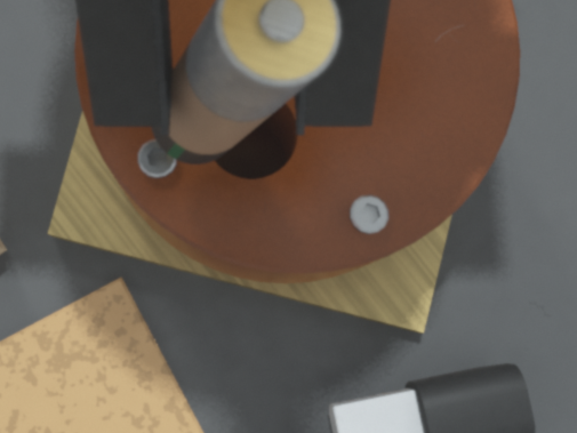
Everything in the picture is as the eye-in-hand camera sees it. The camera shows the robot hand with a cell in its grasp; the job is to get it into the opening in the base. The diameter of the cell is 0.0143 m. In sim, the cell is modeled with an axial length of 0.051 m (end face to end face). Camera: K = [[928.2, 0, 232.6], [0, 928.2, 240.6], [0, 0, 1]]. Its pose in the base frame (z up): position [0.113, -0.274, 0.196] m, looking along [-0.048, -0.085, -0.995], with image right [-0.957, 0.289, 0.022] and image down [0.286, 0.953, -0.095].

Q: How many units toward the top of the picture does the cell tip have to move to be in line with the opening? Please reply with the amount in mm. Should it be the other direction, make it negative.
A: 0
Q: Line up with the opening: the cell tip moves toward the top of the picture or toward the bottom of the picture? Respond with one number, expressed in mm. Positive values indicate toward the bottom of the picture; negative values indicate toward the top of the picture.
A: 0
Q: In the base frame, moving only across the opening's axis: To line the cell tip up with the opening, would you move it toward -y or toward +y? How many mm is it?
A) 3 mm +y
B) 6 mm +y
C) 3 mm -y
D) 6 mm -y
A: A
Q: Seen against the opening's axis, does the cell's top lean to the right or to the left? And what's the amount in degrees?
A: 12° right
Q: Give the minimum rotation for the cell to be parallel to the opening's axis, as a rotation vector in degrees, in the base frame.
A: [3, 11, 0]
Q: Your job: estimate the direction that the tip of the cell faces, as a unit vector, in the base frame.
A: [0.20, -0.06, -0.98]
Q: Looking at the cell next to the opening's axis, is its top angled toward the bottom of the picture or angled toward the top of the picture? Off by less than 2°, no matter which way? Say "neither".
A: neither
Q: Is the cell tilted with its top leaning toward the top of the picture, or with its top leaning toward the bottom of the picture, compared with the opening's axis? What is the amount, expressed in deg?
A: 0°
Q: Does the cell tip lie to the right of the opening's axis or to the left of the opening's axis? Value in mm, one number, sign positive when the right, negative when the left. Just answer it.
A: -10
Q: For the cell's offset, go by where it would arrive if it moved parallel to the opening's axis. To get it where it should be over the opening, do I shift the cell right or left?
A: right
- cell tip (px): (194, 121)
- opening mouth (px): (251, 133)
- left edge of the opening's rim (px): (205, 133)
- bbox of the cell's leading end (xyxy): [150, 77, 236, 164]
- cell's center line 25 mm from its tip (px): (228, 81)
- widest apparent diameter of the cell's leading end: 89 px
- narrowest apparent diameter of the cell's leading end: 84 px
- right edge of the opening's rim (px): (297, 133)
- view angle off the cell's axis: 17°
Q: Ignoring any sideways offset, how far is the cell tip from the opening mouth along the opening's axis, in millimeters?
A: Hard to tell when looking along the axis: probably 0 to 15 mm. A side view would help.
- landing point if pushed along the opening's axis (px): (195, 132)
